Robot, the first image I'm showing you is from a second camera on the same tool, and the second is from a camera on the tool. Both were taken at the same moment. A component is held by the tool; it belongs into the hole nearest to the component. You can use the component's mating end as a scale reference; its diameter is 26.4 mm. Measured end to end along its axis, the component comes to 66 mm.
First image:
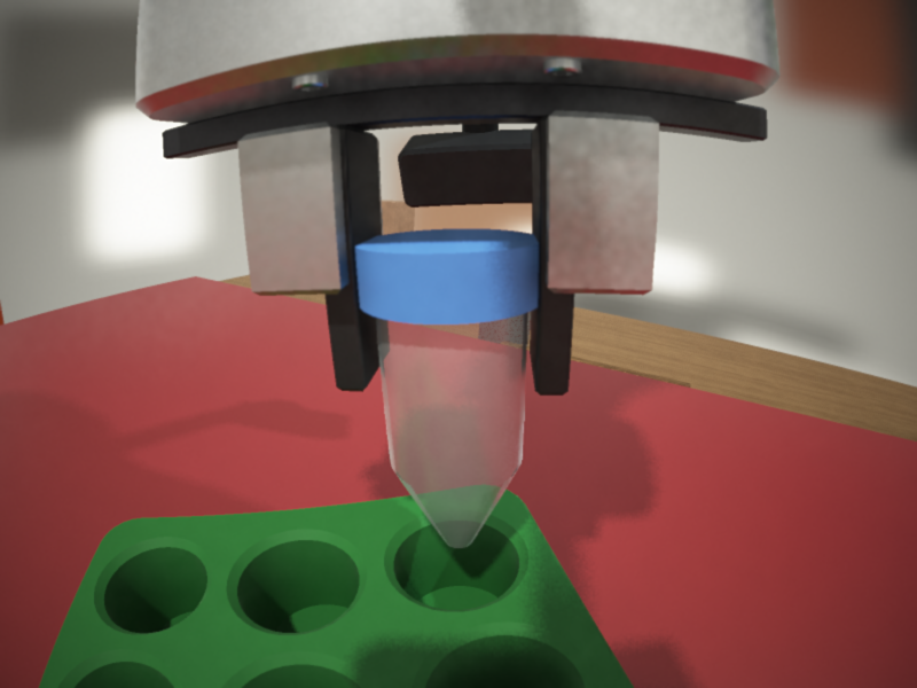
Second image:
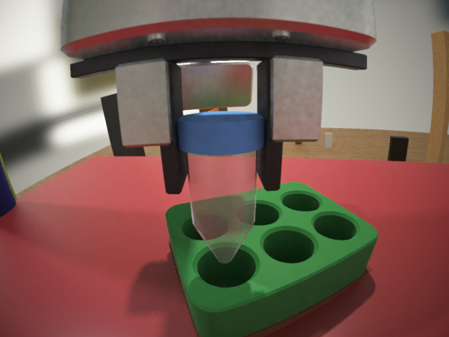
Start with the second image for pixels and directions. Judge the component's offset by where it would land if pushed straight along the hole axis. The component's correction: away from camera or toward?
Away from the camera.
